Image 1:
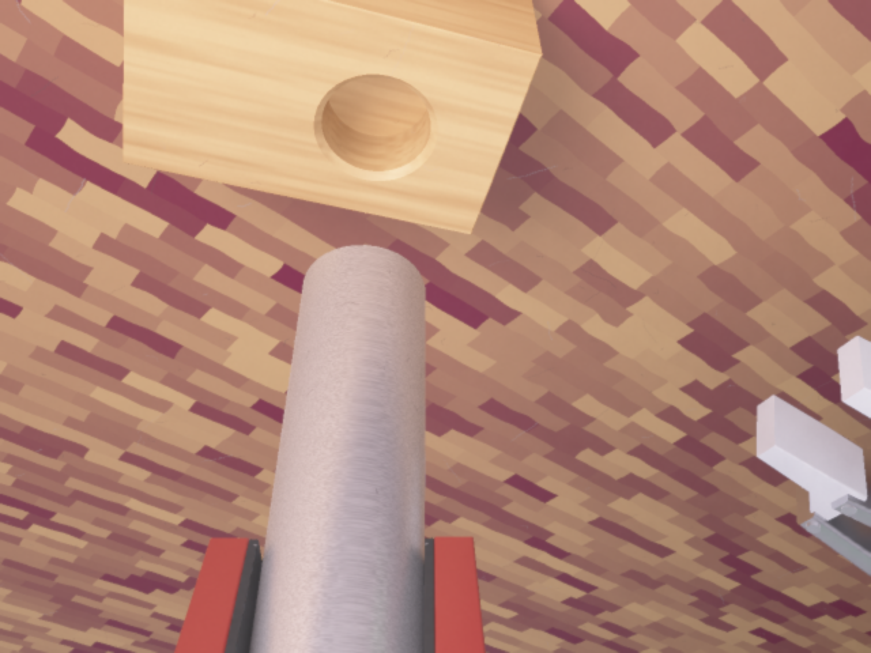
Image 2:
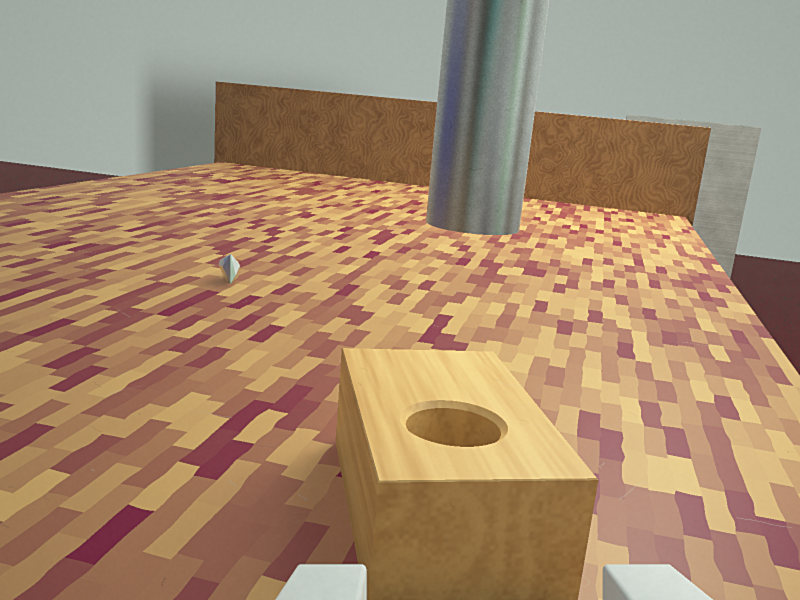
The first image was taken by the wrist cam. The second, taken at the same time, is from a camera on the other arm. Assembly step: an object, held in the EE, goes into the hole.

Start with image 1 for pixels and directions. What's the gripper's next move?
Shift the object 1 mm to the near side. Then guide it straight in.

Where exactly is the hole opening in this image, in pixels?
(376, 130)

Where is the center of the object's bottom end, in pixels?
(364, 291)

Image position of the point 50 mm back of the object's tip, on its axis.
(350, 477)

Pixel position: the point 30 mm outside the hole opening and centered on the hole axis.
(371, 196)

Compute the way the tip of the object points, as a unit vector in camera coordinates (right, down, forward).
[-0.01, -0.72, 0.69]

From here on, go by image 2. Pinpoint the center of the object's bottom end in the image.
(472, 225)

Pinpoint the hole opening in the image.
(453, 421)

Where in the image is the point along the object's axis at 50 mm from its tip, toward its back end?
(492, 48)

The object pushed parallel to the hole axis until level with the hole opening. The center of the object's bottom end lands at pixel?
(450, 422)

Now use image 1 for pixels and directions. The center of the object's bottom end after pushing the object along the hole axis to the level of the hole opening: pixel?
(375, 134)
